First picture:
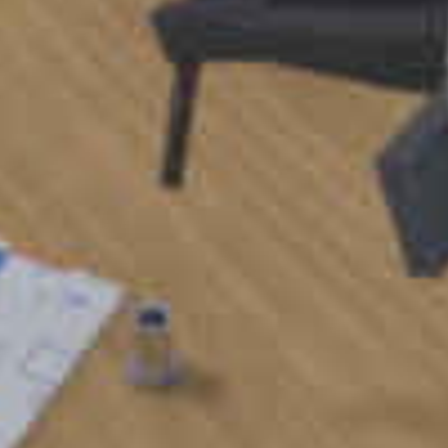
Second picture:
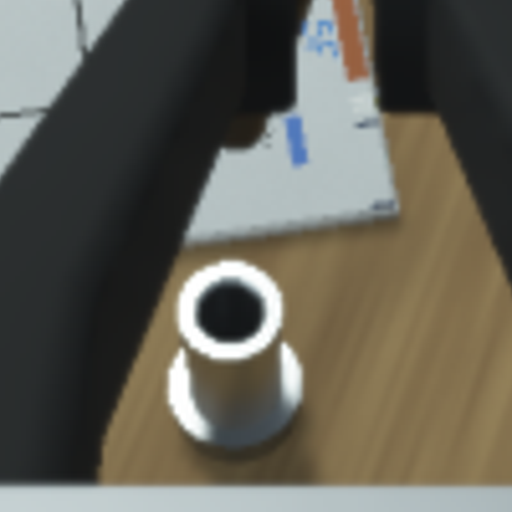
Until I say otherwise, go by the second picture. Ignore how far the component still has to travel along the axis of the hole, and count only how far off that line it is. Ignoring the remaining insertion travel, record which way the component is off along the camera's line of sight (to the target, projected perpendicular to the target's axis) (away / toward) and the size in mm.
Toward, 4.3 mm

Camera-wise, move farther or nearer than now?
Farther

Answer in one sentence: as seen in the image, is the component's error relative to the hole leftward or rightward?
Its error is rightward.

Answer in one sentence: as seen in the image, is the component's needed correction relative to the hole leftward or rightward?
Its needed correction is leftward.

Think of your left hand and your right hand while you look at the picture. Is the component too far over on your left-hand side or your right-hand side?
It's too far over on the right-hand side.
